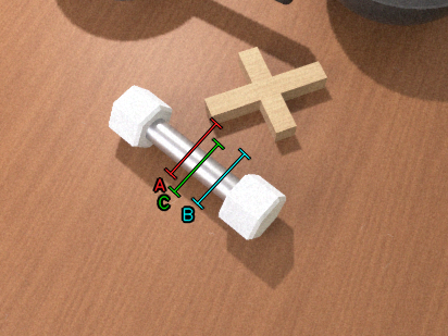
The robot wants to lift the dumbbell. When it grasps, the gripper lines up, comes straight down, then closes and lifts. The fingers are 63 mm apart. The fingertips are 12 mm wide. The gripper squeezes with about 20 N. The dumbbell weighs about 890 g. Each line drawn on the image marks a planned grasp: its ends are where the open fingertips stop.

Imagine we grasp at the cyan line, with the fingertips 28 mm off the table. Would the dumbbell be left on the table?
Yes
